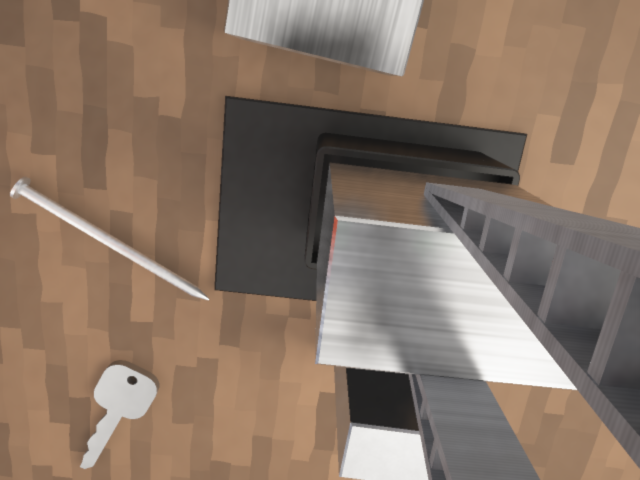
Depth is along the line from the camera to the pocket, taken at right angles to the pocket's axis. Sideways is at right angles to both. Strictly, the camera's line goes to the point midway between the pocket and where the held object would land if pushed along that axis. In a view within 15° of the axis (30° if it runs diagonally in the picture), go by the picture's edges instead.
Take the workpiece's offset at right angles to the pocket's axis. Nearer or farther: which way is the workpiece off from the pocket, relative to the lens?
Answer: Nearer
